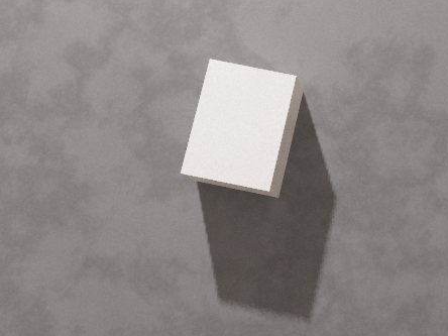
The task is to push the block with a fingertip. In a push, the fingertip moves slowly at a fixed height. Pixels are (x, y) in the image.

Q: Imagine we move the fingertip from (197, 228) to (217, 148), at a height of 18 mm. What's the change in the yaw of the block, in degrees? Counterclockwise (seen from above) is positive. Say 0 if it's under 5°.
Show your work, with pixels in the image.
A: In the image, it goes mostly up.
The center of mass is at (245, 129).
The push's line passes left of the center of mass.
Pushing up, left of the center of mass, turns it clockwise.
Answer: -16
